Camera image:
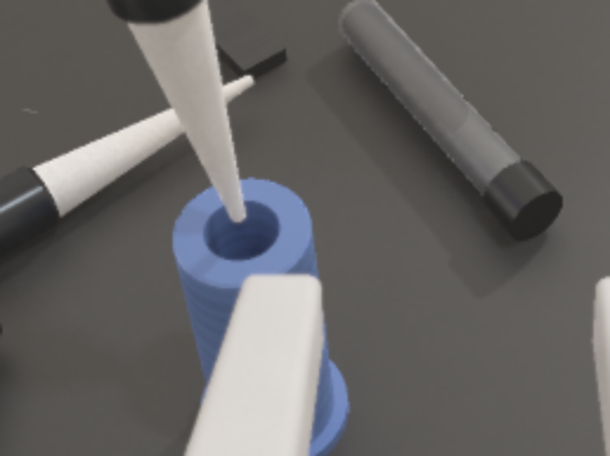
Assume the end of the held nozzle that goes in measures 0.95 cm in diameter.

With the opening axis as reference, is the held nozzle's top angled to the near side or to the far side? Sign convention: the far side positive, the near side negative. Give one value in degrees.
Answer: -1

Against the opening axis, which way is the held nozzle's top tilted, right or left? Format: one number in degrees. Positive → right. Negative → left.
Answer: -5

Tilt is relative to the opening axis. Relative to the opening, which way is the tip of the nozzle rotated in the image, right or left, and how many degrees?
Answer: Right, 5 degrees

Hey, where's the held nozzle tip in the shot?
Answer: [238, 216]

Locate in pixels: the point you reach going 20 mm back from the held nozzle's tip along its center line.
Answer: [204, 118]

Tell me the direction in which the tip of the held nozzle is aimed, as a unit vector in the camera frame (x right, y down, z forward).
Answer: [0.09, 0.67, 0.74]

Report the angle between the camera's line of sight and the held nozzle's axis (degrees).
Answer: 39°

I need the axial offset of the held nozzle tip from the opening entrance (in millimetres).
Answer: 3 mm

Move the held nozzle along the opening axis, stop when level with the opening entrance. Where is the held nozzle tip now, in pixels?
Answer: [241, 230]

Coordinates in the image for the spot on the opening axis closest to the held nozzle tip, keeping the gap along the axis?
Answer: [239, 215]

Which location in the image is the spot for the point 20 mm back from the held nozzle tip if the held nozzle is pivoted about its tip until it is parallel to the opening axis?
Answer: [218, 112]
